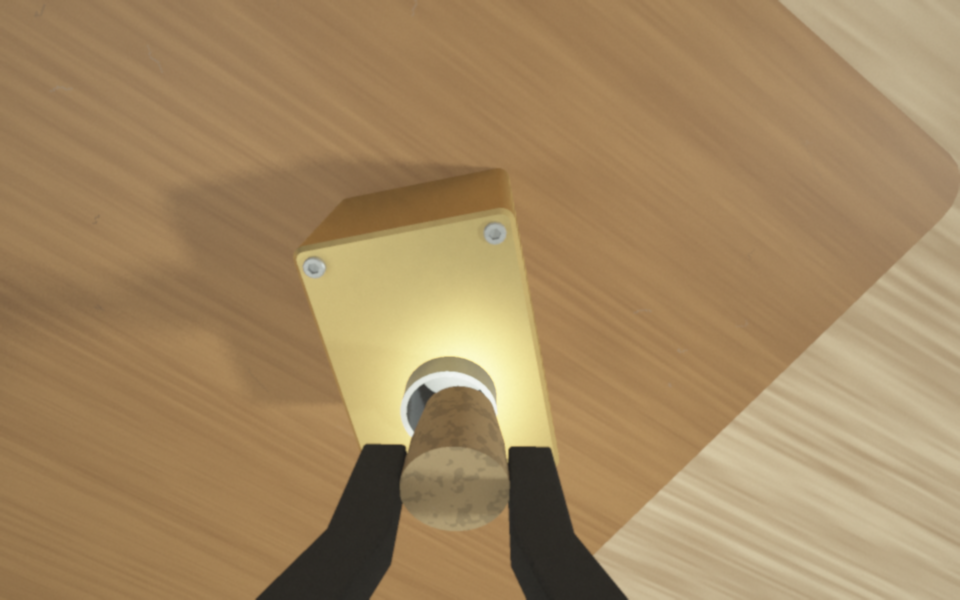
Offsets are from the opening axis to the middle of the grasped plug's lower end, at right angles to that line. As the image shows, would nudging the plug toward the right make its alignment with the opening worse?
Yes

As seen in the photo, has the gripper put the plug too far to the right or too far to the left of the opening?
It has put it too far to the right.

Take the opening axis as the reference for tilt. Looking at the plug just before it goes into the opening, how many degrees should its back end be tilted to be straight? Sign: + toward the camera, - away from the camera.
+2°

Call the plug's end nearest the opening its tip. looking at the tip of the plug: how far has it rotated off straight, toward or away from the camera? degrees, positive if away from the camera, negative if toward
-2°

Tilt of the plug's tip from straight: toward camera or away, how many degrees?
Toward, 2°

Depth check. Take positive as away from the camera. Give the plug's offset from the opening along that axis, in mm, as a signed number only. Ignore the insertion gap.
-6

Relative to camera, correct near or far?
Far

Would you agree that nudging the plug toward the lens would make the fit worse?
Yes
